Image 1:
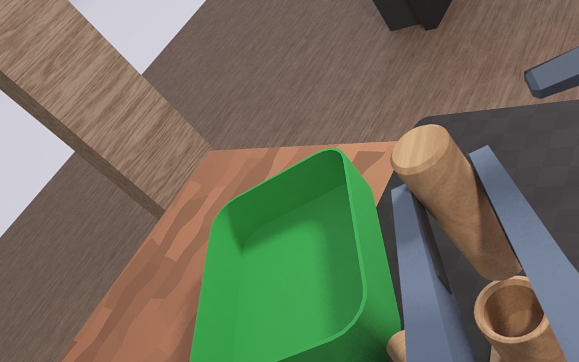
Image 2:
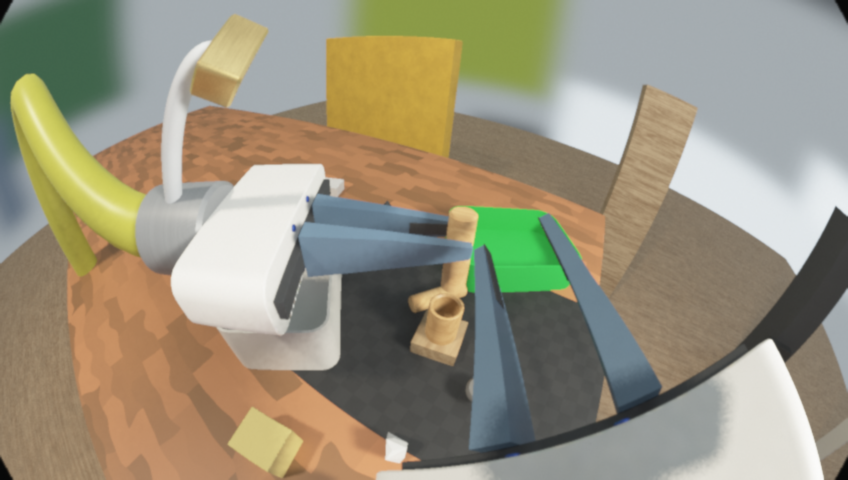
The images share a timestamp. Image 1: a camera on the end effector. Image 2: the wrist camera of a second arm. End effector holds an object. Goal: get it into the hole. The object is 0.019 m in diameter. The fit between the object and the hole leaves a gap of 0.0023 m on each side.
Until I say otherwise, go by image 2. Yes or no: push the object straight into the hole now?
No. Swing the object's back end 2° to the right and 2° toward the viewer, pivoting on its leading end. Shift the object 1.7 mm to the left and 6.7 mm away from the viewer. Then guide it straight in.
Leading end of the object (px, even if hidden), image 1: (501, 259)
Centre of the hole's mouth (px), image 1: (511, 308)
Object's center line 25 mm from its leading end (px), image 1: (473, 222)
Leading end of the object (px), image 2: (452, 286)
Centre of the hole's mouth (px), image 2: (446, 305)
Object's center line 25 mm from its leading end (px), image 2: (456, 261)
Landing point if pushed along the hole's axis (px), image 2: (447, 311)
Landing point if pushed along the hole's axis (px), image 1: (528, 302)
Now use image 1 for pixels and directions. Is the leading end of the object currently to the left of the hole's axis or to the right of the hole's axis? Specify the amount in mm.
6.8 mm right
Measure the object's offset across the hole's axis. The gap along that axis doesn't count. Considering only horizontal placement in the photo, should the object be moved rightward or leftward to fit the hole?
It should be moved leftward.
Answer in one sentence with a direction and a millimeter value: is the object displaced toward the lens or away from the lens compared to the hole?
It is displaced 1.2 mm toward the lens.
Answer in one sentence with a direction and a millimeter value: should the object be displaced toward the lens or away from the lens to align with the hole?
It should be displaced 1.2 mm away from the lens.
